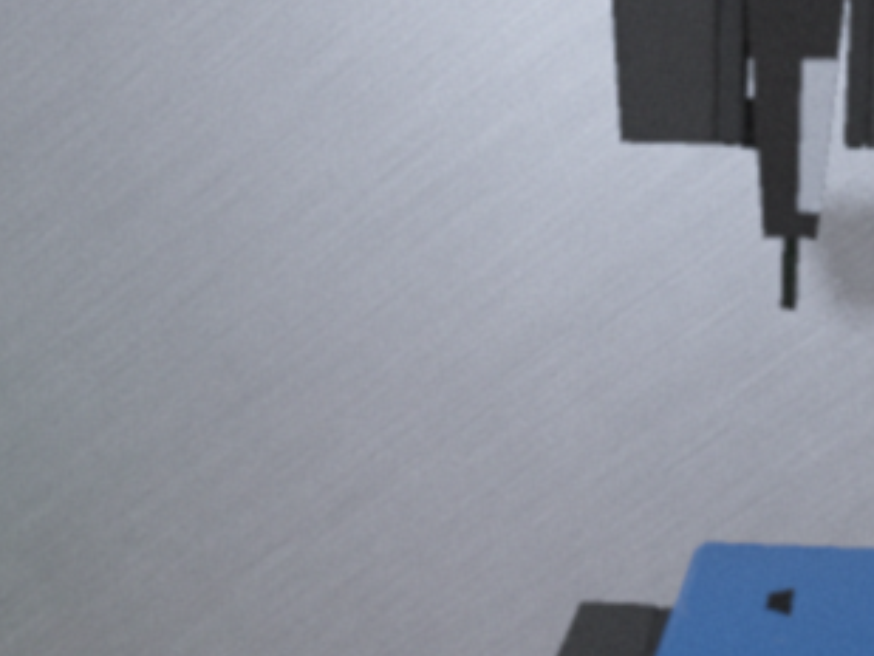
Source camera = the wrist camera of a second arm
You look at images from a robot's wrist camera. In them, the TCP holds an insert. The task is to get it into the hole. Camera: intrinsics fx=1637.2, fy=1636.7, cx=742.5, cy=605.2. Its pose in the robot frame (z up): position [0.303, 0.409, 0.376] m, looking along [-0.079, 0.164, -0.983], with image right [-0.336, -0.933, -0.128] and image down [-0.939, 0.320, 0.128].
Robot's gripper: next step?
It's lined up and straight, so guide it straight in.
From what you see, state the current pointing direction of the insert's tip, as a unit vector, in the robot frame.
[-0.91, 0.37, -0.15]
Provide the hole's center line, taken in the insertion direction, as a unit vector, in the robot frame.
[-0.91, 0.37, -0.15]
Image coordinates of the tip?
(789, 306)
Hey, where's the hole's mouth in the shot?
(779, 601)
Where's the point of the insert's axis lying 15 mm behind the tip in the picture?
(794, 143)
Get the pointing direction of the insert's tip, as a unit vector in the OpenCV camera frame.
[-0.02, 0.96, 0.29]
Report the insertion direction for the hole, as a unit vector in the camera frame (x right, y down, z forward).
[-0.02, 0.96, 0.29]
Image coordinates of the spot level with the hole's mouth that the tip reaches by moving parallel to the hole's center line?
(779, 601)
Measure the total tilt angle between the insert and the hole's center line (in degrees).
0
